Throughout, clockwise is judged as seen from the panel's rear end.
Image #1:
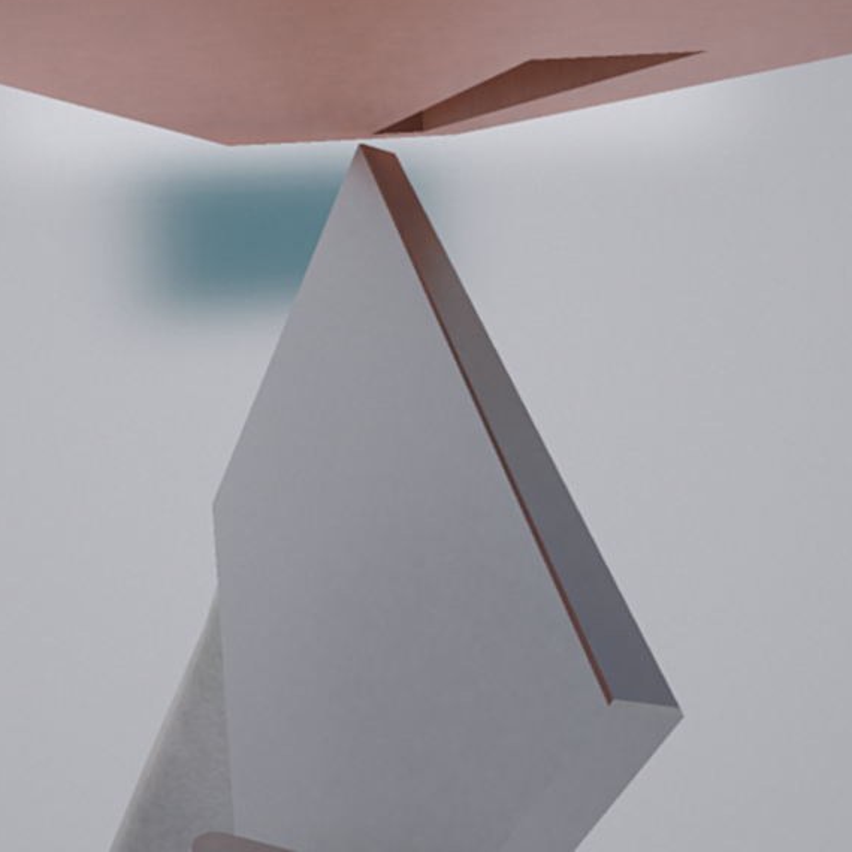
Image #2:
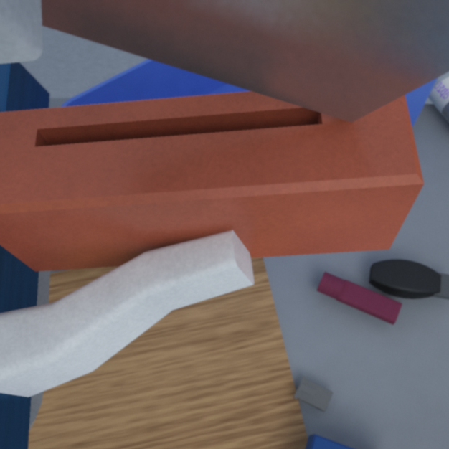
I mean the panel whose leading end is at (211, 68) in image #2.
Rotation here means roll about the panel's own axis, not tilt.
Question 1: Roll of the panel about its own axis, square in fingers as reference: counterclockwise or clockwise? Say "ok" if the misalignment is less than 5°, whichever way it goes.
Clockwise

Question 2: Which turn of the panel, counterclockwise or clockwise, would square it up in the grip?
Counterclockwise
